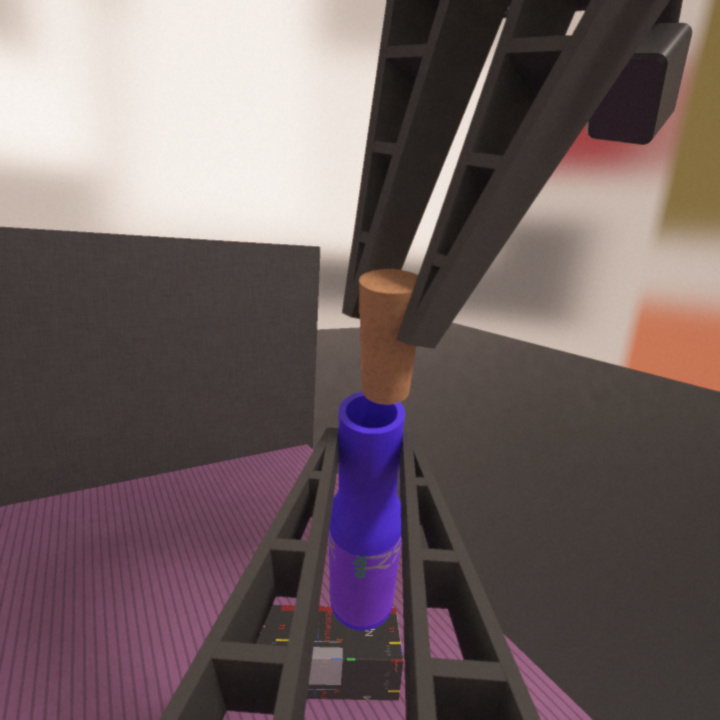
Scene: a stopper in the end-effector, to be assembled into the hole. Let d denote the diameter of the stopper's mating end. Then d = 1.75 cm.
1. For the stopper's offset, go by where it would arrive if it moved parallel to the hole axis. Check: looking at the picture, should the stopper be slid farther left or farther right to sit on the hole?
Farther left
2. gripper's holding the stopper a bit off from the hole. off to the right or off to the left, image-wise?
to the right
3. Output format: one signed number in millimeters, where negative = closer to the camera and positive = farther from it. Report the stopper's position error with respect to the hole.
1
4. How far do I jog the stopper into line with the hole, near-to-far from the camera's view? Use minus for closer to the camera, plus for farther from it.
-1 mm
